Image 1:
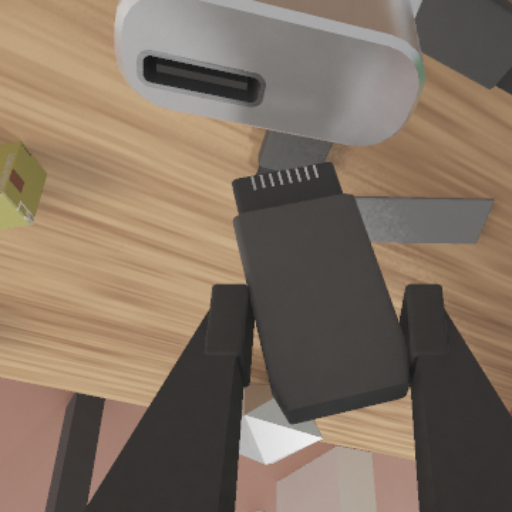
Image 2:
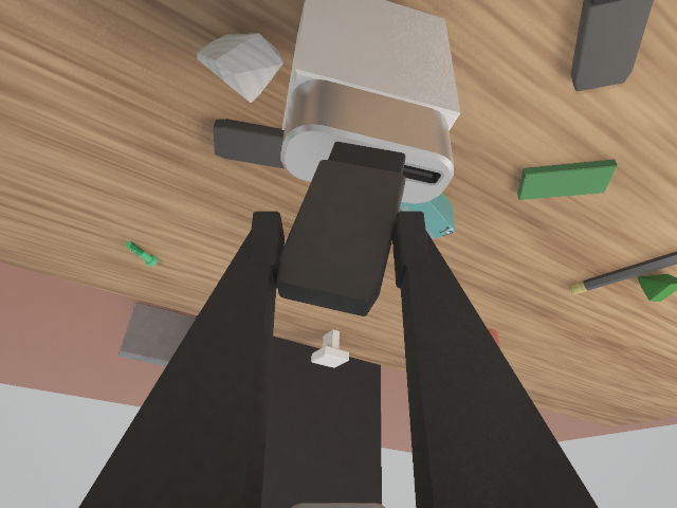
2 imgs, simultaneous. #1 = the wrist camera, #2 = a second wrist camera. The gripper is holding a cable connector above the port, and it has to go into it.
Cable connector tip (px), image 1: x=283, y=178
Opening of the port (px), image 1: x=202, y=79
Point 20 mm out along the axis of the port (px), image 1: x=194, y=151
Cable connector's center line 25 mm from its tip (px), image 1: x=311, y=275
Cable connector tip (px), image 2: x=369, y=153
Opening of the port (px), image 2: x=409, y=172
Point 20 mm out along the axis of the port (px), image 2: x=412, y=219
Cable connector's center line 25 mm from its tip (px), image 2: x=349, y=214
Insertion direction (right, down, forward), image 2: [0.04, -0.84, 0.55]
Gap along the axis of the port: 9.1 mm
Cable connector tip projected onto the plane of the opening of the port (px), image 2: x=369, y=132
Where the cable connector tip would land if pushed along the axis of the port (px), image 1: x=283, y=148
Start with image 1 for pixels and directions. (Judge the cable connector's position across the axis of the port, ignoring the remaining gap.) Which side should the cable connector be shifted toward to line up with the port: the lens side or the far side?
the lens side
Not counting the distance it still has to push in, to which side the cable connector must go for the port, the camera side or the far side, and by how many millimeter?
To the camera side, 14.4 mm.
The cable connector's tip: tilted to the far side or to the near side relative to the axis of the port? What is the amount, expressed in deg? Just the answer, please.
2.2° to the near side
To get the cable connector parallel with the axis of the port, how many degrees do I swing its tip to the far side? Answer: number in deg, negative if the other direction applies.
2.2
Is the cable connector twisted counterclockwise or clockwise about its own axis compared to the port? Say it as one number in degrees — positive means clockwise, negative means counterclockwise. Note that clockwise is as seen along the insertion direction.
-15.4
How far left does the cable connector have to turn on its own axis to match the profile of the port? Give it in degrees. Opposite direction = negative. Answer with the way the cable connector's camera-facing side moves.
-15.4
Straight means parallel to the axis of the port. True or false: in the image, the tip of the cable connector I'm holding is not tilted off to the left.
False
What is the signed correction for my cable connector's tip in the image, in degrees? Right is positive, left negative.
12.4°
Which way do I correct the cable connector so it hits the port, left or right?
left
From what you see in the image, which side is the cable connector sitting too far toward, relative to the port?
The right
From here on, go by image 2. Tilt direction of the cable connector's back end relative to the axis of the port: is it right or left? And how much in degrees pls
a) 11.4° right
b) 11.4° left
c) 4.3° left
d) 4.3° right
b
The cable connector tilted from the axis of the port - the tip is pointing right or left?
Right
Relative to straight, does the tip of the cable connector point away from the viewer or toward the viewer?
away
